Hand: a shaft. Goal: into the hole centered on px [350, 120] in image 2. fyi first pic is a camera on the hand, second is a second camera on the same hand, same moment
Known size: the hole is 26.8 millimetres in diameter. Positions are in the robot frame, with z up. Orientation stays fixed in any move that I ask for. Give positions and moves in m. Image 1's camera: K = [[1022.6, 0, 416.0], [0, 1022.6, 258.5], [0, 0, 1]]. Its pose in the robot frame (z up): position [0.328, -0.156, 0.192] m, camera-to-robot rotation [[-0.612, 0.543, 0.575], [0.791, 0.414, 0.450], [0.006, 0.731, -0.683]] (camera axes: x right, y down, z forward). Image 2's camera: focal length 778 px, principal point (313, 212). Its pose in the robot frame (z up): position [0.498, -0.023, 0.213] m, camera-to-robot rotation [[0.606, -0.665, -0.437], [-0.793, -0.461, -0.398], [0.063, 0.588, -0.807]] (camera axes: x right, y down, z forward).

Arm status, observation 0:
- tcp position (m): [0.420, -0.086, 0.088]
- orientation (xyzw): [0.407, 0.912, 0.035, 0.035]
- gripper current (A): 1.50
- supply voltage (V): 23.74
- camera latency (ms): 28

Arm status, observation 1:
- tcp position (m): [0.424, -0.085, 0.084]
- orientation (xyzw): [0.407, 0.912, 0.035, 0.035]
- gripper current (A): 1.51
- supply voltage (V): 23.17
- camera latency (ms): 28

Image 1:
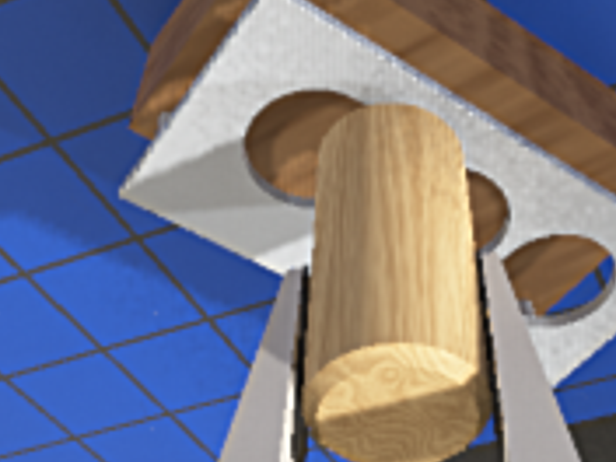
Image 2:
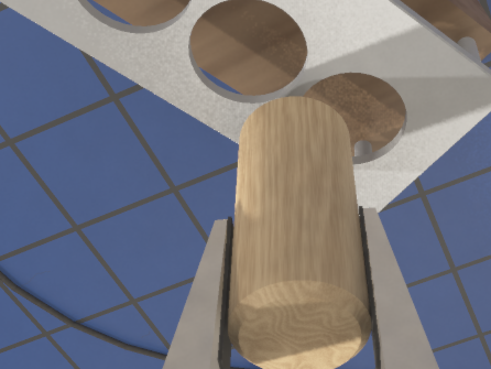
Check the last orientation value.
[0.407, 0.912, 0.035, 0.035]
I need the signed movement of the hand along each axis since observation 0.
[0.004, 0.001, -0.004]
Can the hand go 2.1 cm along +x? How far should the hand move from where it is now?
[0.021, 0.000, 0.000]
